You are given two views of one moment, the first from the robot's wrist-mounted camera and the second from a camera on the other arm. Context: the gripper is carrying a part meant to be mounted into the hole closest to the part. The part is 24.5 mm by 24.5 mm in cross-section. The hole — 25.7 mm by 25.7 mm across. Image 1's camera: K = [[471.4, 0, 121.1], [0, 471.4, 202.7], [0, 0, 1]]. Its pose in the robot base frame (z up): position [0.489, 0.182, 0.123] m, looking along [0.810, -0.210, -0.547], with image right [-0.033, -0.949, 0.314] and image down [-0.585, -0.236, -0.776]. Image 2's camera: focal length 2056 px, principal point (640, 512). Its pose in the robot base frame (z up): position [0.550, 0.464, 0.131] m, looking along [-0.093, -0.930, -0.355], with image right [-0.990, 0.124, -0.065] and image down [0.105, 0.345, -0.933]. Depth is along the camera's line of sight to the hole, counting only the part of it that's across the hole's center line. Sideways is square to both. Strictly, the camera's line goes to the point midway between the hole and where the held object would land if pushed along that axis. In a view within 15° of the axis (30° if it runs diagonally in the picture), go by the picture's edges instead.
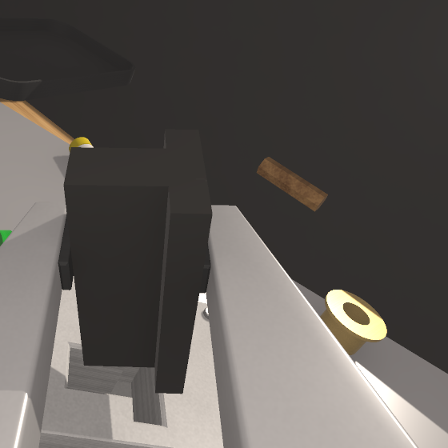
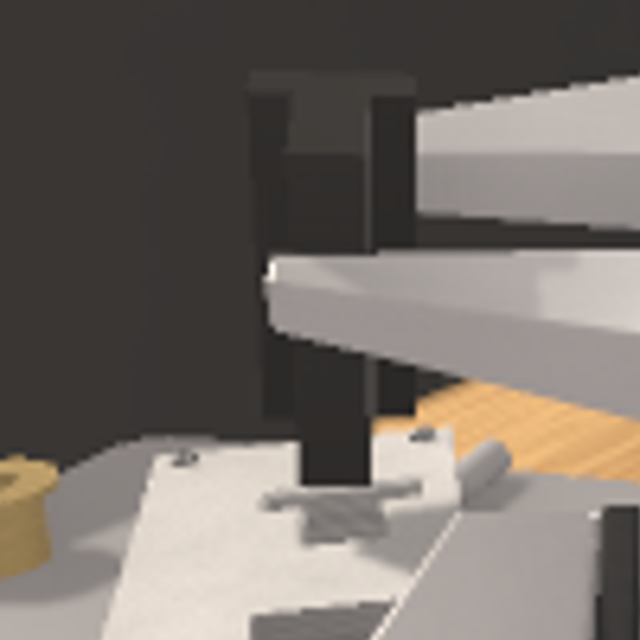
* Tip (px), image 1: (132, 347)
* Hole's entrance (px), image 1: (115, 372)
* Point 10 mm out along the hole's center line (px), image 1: (126, 350)
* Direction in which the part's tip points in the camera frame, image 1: [0.01, 0.75, 0.66]
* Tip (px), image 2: (337, 439)
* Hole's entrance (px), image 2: (343, 512)
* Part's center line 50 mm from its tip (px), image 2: (331, 166)
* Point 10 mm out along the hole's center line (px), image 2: (336, 454)
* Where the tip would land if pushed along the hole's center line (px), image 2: (346, 510)
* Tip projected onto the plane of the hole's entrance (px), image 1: (118, 374)
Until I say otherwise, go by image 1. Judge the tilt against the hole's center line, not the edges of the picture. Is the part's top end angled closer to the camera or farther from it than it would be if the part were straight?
It's angled closer to the camera.
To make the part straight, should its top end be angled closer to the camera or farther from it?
It should be angled farther from the camera.
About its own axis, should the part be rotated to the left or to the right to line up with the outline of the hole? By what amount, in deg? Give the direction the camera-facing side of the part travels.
Right, 3°
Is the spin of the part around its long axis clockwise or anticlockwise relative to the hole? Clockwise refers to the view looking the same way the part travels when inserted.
Clockwise
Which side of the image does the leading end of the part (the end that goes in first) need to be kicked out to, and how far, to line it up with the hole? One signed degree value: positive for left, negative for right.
14°
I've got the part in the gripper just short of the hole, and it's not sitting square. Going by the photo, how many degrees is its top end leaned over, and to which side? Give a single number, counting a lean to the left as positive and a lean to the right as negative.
14°
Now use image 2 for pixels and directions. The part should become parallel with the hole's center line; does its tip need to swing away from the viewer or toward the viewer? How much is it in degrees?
Toward, 19°
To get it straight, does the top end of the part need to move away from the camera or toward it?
Away
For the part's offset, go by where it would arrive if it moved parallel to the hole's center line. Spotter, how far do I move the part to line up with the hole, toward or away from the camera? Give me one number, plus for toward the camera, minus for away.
+0.8 mm
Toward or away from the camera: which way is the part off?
Away from the camera
